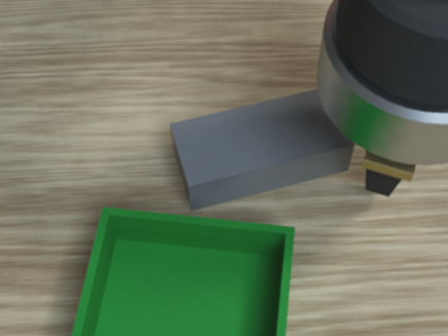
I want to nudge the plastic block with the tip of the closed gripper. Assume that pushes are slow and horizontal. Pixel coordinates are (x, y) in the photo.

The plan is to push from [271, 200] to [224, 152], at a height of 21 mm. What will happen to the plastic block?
It slides, and turns clockwise by about 30° (seen from above).
